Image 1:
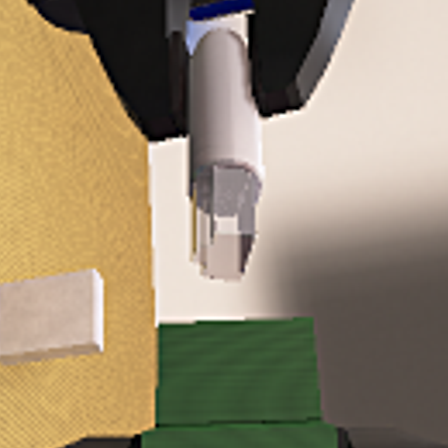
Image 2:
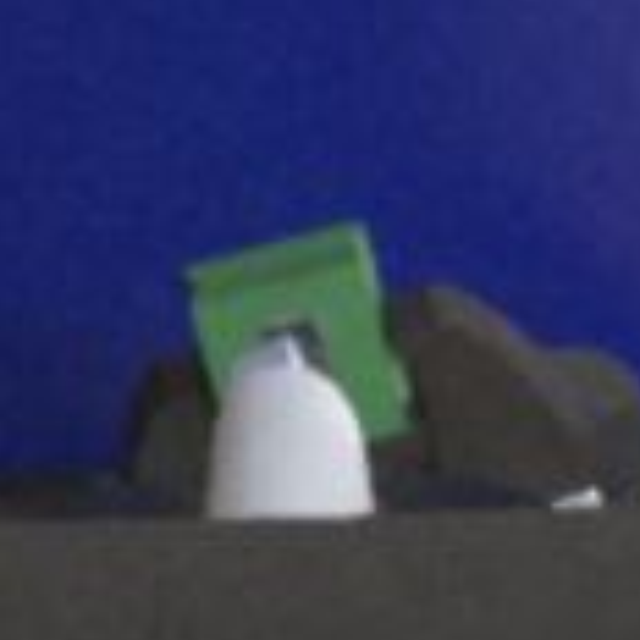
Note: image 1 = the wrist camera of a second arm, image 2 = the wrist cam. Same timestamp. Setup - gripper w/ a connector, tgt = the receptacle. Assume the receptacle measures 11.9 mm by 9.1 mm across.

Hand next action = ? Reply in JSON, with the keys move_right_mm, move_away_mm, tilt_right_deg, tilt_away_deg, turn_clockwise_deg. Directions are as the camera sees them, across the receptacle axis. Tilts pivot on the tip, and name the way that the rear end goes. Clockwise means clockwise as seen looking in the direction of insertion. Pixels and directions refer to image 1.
{"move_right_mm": 0.8, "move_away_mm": -3.3, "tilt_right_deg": 0, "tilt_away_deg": 1, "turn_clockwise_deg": 13}
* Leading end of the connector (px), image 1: (228, 258)
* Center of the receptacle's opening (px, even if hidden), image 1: (236, 365)
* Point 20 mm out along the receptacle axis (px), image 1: (233, 259)
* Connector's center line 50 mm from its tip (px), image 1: (220, 64)
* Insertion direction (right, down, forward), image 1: [0.00, 0.76, -0.65]
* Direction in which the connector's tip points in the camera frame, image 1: [0.00, 0.77, -0.64]
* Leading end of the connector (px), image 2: (287, 394)
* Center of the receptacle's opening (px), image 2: (300, 369)
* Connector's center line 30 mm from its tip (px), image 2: (289, 486)
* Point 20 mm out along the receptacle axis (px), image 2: (302, 413)
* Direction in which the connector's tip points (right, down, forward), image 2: [0.06, -0.17, 0.98]
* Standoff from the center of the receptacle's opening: 23.1 mm
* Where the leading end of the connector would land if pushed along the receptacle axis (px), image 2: (286, 346)
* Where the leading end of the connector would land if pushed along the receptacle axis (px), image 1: (231, 377)
